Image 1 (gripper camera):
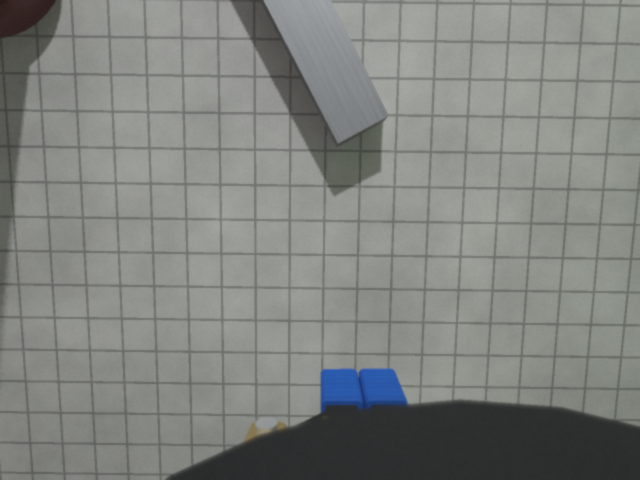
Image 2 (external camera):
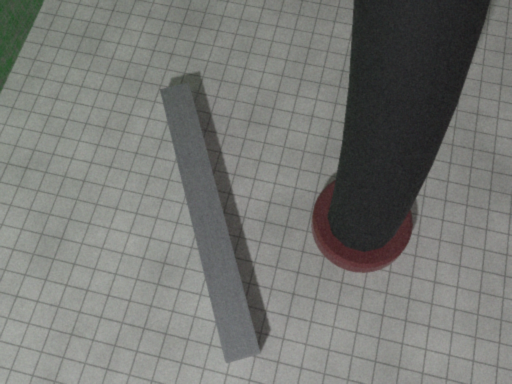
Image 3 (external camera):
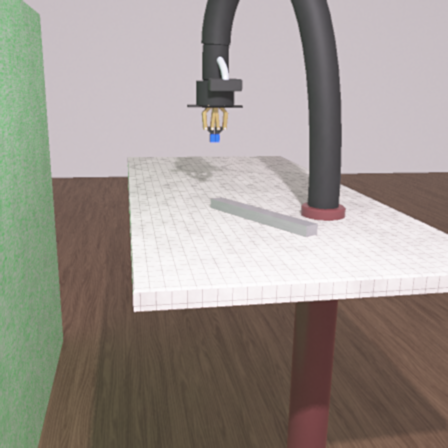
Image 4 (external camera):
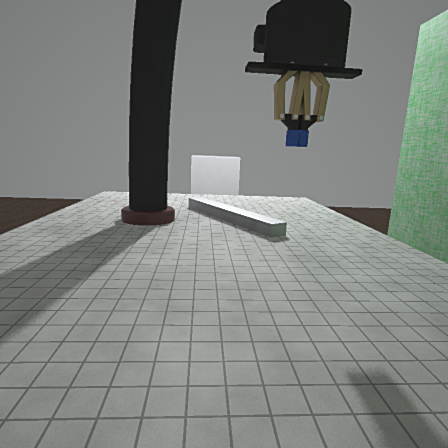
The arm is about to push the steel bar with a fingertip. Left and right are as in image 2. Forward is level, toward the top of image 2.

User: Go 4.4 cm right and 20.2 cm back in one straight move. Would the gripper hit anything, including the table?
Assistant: No
